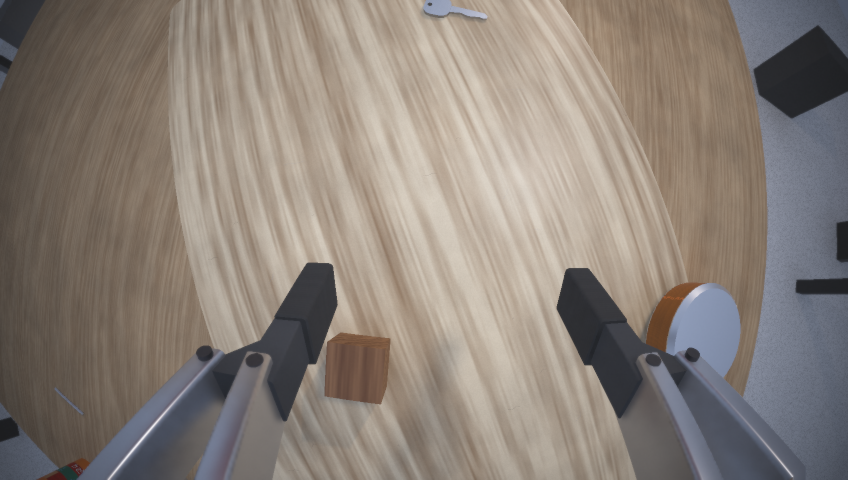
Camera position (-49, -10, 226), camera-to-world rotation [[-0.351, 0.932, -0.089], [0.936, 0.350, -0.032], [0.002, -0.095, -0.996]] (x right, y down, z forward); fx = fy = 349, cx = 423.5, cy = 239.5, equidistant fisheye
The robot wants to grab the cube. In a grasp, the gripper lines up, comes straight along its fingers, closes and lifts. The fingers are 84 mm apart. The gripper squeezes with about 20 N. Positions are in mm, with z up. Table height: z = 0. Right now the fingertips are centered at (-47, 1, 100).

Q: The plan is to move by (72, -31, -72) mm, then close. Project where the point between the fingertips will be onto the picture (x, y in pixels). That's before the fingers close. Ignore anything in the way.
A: (347, 378)

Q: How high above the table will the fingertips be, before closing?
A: 28 mm

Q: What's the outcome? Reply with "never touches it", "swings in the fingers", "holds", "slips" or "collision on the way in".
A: holds

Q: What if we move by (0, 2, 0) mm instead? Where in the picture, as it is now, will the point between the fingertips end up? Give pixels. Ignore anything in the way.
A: (456, 291)

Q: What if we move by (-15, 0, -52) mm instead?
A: (452, 257)

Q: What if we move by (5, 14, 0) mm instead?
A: (482, 314)

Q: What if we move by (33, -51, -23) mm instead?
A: (312, 313)
